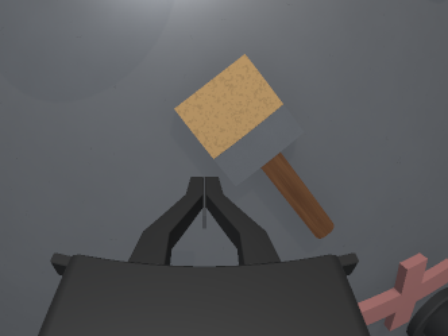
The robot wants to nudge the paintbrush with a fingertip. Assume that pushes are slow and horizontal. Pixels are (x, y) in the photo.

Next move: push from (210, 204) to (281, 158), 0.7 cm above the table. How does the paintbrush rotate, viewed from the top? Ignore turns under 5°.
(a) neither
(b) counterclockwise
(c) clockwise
b

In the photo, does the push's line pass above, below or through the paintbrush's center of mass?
Below it

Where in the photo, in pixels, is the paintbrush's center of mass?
(260, 147)
